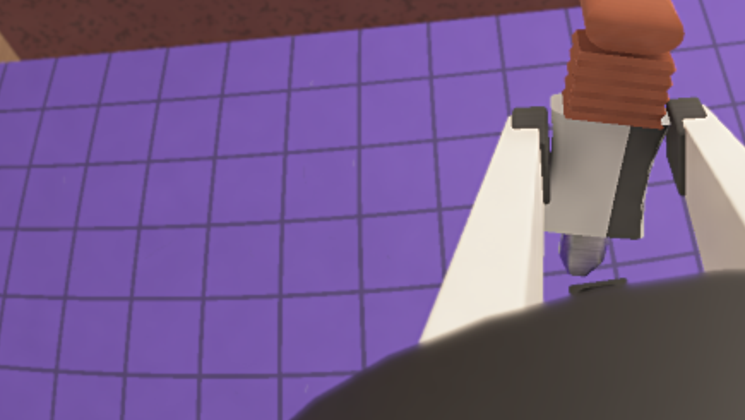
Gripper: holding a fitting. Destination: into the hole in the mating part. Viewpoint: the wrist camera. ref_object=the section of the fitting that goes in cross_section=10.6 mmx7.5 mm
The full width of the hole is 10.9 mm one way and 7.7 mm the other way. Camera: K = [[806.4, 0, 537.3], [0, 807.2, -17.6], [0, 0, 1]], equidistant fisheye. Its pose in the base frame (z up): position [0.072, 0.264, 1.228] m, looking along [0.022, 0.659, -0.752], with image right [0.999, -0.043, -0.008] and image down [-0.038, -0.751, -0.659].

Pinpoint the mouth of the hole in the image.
(599, 298)

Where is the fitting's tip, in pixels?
(577, 271)

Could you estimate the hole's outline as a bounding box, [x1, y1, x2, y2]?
[576, 284, 622, 311]

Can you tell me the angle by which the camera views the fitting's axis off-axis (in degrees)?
52°

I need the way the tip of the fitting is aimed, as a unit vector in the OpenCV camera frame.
[-0.14, 0.94, 0.31]

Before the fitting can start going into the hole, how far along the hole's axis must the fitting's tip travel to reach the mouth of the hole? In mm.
8.6 mm

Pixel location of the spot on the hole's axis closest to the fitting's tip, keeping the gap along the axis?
(594, 274)

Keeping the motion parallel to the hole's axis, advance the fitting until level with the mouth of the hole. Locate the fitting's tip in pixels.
(582, 295)

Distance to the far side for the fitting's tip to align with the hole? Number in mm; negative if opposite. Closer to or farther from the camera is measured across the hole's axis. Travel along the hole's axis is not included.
-2.1

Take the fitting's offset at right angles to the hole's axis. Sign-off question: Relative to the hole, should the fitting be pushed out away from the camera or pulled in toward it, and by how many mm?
In toward the camera, 2.1 mm

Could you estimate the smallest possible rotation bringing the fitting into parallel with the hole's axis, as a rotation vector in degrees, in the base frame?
[7, -17, 8]

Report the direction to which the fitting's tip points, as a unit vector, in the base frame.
[-0.17, -0.49, -0.85]

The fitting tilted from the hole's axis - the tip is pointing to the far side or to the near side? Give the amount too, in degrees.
Near side, 6°

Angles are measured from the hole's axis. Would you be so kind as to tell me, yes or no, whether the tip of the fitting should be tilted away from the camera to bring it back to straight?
Yes

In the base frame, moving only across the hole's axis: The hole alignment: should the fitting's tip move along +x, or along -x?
+x
